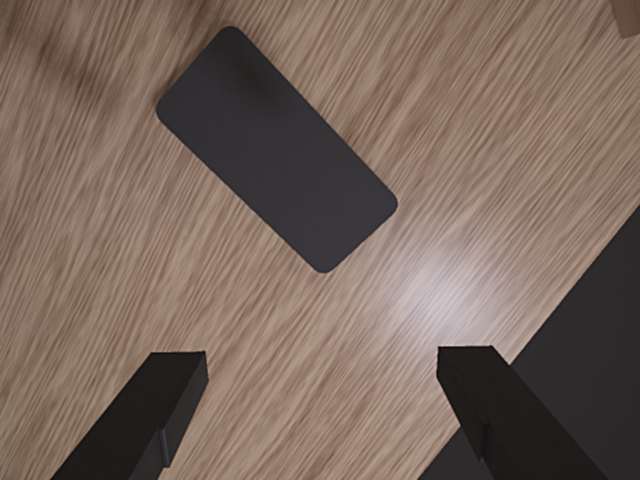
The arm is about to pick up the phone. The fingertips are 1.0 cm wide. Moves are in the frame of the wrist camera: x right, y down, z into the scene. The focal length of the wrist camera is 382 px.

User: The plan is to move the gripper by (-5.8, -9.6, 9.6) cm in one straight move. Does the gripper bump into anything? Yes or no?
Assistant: No
